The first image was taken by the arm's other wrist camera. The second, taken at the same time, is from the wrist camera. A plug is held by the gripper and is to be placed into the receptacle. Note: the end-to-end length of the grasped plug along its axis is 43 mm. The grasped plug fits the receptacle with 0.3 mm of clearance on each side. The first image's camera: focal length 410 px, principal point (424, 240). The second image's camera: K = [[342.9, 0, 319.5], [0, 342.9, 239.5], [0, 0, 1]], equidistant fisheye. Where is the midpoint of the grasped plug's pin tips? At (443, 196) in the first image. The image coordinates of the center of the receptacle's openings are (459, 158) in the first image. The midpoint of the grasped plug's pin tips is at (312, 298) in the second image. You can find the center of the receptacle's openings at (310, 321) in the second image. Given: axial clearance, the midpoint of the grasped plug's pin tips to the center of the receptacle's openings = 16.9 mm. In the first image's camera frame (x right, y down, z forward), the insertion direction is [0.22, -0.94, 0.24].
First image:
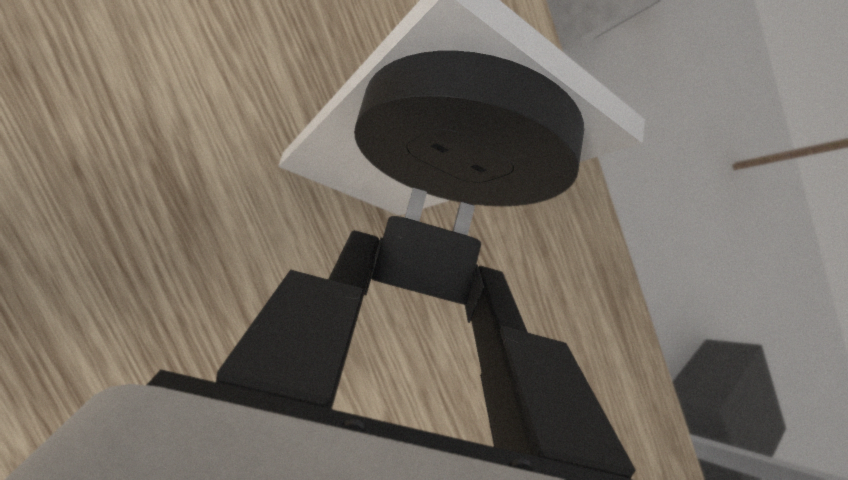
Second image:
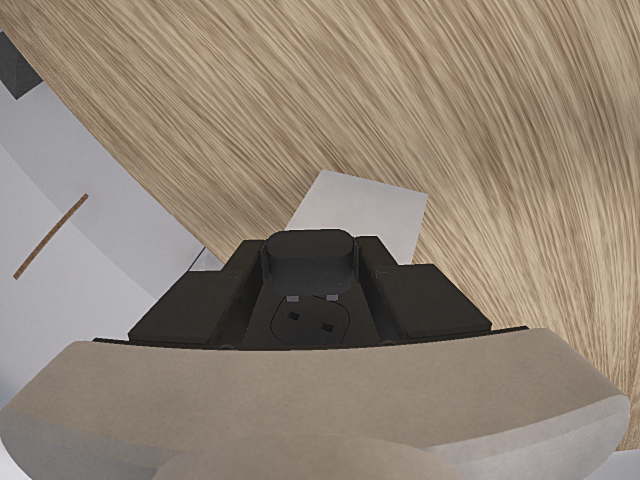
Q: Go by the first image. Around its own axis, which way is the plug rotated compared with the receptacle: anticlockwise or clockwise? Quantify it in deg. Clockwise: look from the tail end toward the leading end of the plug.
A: Anticlockwise, 24°
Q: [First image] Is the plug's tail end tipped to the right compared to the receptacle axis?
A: No
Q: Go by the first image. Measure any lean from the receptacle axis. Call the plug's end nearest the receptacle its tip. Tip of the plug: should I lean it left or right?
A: Left.
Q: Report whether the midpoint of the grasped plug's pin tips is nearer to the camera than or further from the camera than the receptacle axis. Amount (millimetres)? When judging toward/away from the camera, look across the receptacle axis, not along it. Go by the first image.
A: Further, 5.4 mm
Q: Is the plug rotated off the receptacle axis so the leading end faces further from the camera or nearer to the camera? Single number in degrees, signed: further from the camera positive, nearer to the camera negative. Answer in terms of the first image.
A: -6
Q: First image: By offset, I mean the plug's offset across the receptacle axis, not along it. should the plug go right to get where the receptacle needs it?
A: yes
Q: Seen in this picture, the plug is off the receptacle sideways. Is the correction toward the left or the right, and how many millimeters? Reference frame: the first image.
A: Toward the right, 3.2 mm
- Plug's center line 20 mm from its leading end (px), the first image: (432, 240)
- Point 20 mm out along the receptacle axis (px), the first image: (450, 200)
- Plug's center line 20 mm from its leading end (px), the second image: (311, 275)
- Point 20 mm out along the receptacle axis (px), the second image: (308, 305)
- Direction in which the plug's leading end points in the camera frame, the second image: [0.01, 0.73, 0.68]
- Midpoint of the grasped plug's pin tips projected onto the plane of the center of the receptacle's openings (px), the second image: (313, 313)
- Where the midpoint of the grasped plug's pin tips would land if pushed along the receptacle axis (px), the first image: (451, 162)
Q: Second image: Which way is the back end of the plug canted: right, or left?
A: It's canted right.
